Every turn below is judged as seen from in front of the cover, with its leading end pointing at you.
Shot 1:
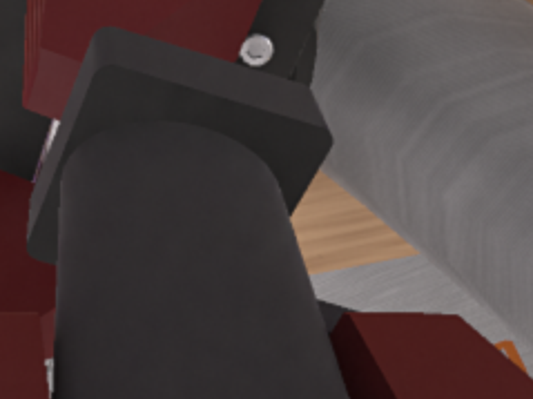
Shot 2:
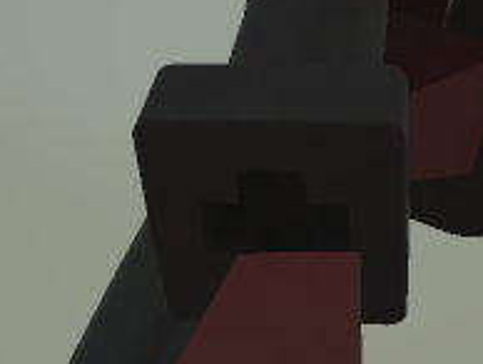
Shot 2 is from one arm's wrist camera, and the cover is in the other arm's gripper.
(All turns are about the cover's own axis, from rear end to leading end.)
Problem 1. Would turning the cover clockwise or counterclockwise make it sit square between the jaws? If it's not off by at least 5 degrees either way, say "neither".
Clockwise
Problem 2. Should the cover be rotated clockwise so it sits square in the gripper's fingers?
Yes
